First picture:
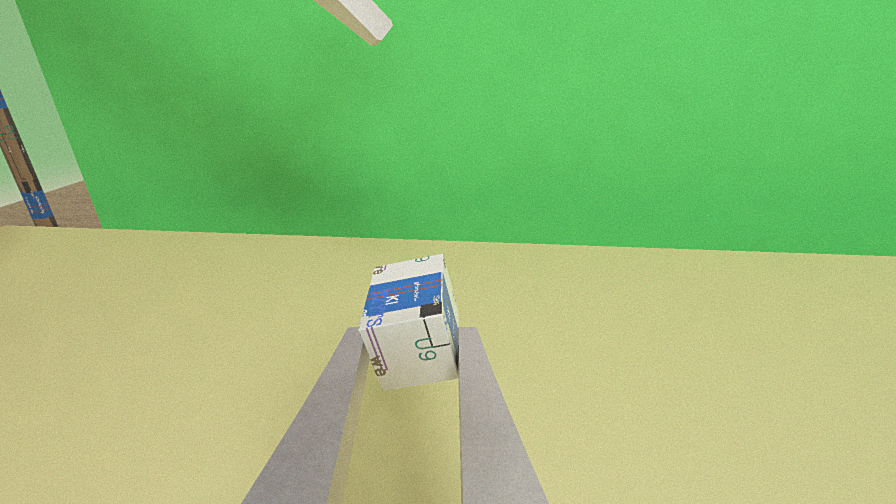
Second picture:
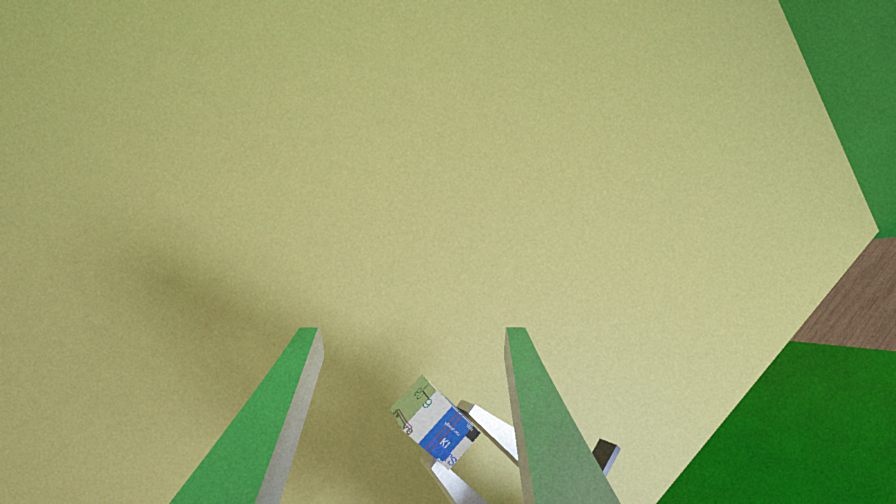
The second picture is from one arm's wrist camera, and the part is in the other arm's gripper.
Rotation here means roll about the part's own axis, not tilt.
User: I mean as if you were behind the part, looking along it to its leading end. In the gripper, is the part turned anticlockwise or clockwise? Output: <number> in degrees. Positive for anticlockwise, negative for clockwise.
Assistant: 13

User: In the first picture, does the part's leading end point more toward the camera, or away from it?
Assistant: away

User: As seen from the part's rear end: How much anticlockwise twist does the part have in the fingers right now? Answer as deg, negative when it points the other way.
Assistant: 13
